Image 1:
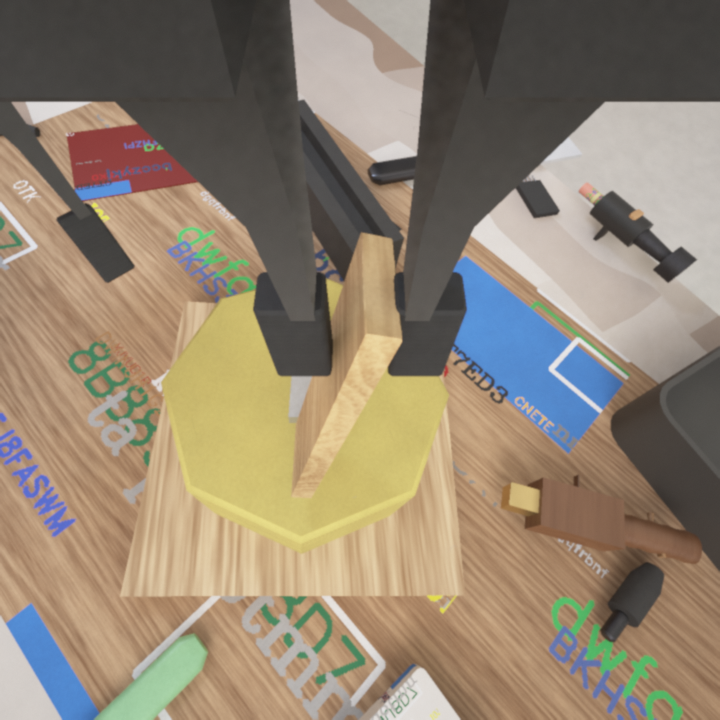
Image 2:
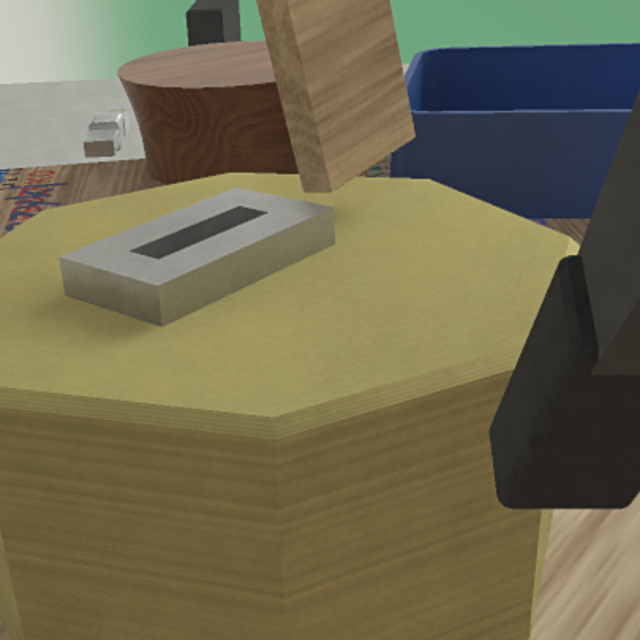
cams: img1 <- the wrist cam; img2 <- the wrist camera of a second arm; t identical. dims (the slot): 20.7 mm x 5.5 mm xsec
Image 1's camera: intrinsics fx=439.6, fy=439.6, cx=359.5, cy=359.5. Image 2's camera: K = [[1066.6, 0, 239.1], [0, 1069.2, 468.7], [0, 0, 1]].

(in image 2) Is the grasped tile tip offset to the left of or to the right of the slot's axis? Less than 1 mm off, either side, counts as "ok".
right
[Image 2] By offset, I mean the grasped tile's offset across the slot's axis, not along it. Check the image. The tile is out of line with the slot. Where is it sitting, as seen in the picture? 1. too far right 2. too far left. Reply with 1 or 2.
1
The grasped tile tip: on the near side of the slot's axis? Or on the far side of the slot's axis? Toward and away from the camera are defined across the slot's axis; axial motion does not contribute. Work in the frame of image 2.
far side
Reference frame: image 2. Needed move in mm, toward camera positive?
19.6 mm
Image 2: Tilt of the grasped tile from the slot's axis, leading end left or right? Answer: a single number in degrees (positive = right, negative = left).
+11.8
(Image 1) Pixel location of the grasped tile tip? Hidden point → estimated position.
(303, 459)
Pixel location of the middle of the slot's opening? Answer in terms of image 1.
(321, 366)
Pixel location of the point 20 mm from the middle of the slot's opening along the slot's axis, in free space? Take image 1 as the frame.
(324, 333)
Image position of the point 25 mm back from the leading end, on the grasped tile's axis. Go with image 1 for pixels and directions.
(321, 418)
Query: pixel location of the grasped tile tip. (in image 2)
(361, 164)
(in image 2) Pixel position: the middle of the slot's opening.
(201, 231)
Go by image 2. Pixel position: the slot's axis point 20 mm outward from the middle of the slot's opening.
(187, 68)
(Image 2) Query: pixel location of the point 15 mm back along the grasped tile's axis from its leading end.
(337, 57)
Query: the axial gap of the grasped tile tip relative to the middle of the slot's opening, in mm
1.8
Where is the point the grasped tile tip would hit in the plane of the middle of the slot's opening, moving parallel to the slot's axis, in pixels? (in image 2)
(361, 177)
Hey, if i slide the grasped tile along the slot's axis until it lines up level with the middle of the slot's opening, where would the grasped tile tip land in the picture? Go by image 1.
(303, 461)
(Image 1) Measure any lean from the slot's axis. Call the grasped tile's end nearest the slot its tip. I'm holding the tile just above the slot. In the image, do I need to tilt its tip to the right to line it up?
Yes
